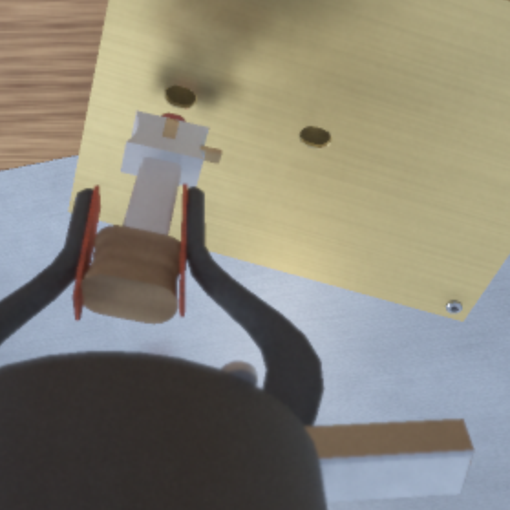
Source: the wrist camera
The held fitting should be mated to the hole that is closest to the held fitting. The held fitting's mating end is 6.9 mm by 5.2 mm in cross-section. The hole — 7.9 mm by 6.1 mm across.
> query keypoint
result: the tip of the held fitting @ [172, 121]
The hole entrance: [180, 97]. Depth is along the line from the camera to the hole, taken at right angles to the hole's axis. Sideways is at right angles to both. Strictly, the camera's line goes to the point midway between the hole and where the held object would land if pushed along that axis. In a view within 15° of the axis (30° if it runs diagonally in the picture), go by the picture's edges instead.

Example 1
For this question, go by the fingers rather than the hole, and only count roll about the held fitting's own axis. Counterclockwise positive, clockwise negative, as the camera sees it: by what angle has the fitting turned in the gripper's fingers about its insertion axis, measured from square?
-12.0°
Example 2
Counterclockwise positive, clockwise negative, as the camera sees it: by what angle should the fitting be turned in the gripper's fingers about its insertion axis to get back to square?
12.0°
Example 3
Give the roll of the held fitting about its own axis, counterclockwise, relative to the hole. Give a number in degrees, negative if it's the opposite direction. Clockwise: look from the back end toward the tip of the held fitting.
1.6
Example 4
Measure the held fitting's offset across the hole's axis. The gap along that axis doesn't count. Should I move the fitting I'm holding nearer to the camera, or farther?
I should move it nearer.
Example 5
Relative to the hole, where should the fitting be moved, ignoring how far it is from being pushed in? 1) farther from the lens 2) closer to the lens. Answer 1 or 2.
2
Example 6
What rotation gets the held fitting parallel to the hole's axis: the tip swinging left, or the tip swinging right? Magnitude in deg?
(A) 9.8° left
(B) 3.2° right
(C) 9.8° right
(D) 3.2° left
B
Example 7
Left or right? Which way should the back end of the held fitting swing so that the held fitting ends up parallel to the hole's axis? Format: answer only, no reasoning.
left
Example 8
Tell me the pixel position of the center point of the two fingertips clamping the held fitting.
[141, 195]
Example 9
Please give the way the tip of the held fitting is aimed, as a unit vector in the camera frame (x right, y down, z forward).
[0.03, -0.55, 0.84]
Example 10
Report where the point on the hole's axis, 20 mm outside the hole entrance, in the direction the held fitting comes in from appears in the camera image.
[163, 145]
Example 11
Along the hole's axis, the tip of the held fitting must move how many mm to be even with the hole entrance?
5.5 mm
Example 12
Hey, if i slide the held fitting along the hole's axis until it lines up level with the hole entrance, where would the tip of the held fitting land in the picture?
[177, 109]
